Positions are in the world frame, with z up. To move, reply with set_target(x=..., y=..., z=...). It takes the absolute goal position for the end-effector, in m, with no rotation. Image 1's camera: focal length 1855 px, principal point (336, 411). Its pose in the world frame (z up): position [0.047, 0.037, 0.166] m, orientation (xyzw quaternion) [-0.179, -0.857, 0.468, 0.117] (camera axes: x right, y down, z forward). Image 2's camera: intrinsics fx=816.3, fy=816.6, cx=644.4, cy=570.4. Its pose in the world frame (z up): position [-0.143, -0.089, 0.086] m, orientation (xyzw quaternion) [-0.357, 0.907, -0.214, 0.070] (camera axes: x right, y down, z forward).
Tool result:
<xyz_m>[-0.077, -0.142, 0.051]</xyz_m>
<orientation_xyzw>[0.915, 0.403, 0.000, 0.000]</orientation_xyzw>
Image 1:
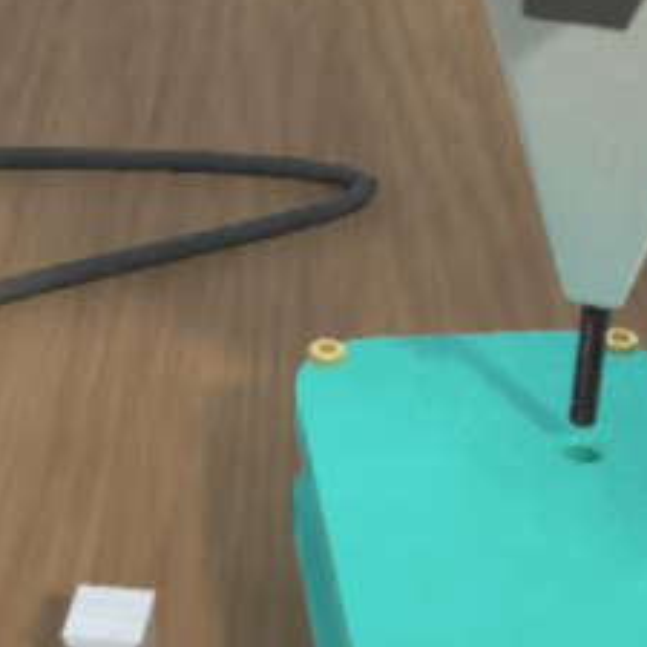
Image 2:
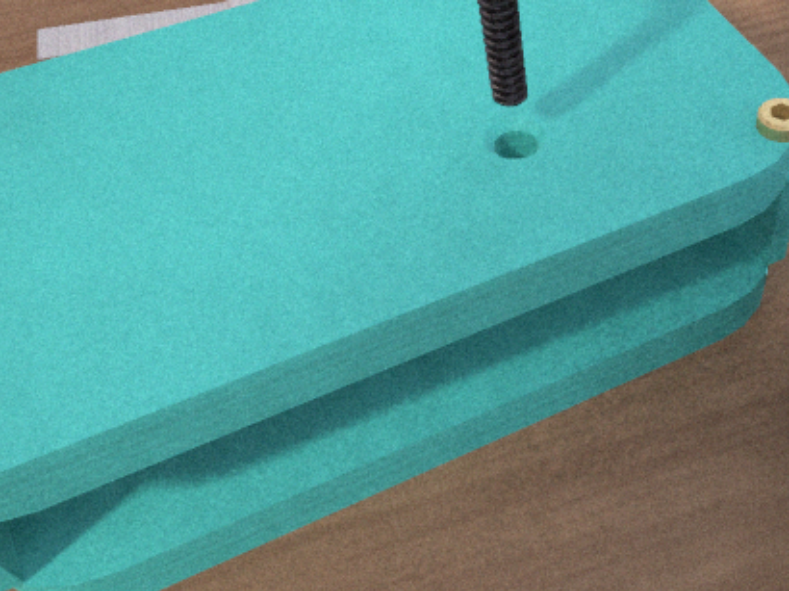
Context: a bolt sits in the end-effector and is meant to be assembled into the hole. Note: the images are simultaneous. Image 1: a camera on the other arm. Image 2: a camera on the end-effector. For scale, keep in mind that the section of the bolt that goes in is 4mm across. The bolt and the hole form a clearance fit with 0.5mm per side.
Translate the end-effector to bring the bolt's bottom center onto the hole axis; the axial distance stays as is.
set_target(x=-0.077, y=-0.142, z=0.051)
